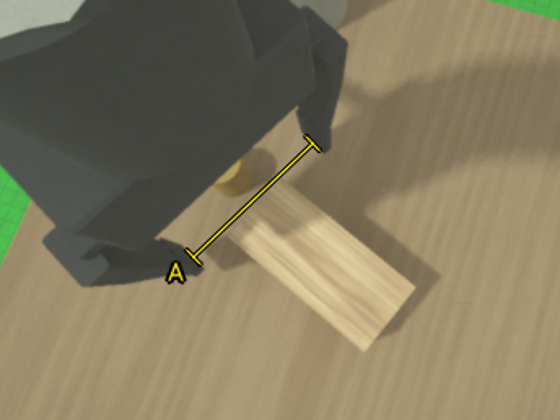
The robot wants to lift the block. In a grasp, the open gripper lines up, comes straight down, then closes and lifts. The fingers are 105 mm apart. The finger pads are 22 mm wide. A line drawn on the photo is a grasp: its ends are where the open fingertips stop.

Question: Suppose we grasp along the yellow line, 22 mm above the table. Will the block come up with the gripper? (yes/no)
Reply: no
